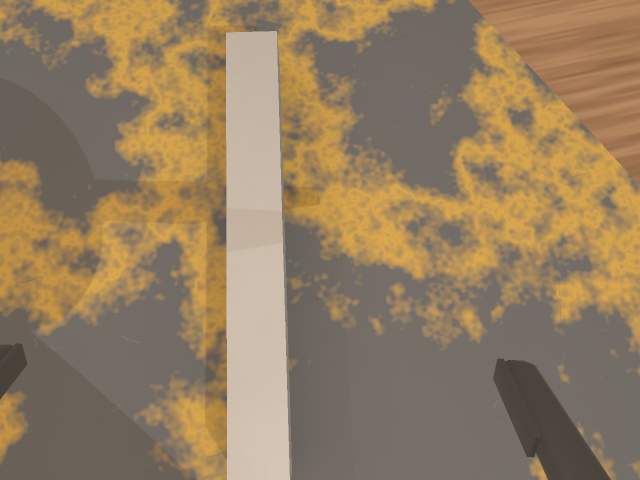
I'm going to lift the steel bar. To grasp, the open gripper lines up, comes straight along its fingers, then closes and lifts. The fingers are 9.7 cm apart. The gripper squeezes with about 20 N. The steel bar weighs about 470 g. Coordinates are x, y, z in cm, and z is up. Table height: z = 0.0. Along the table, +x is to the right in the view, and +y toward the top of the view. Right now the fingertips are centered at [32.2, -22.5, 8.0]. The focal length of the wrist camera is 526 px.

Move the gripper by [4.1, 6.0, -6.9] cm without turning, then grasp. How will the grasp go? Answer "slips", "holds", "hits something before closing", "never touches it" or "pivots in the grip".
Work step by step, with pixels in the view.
Open fingertips: [261, 191] and [527, 200]
Their height above the table: 1.1 cm
Way in: a finger hits the steel bar at [256, 213].
Answer: hits something before closing

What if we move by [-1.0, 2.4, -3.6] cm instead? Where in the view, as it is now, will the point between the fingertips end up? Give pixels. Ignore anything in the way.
[239, 277]

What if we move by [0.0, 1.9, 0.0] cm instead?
[264, 270]
